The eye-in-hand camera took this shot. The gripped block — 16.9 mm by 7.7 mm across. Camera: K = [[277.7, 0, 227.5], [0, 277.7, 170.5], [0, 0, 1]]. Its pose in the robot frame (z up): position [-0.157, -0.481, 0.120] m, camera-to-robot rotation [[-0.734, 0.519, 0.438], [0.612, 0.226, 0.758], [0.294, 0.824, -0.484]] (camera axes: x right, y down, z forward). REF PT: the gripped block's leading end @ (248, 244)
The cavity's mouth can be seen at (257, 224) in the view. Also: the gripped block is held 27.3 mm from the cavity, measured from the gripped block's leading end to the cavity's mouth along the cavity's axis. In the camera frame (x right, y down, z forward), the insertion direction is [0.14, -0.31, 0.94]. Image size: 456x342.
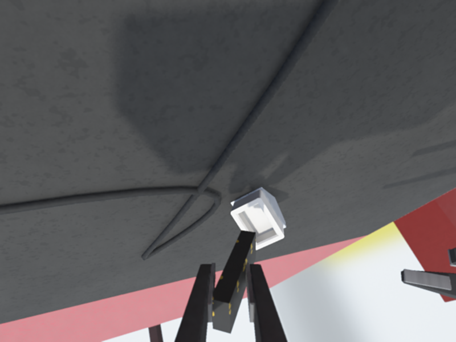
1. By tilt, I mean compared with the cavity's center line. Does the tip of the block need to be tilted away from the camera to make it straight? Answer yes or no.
yes
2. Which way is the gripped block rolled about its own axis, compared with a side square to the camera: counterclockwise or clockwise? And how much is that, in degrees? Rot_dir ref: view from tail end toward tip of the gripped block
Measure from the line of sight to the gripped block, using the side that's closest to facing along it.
17° counterclockwise
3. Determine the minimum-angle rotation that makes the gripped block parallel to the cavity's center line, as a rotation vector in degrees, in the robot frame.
[-1, -8, -9]
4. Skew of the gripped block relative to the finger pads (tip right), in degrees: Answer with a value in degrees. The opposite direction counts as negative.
18
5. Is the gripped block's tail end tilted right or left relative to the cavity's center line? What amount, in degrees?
9° left
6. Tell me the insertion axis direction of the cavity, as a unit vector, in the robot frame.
[0.15, 0.73, -0.67]
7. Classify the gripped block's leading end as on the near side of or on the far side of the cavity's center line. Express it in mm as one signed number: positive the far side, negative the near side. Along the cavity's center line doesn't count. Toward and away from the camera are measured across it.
-3.0
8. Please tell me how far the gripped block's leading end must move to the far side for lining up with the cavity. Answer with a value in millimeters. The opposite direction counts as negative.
3.0
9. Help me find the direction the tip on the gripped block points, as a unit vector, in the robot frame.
[-0.06, 0.75, -0.66]
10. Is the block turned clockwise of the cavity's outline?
Yes.
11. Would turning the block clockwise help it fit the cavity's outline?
No.
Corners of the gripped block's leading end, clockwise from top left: (241, 229), (256, 232), (255, 258), (241, 255)
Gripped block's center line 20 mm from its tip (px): (238, 271)
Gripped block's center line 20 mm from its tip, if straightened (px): (245, 268)
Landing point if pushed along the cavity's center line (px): (252, 219)
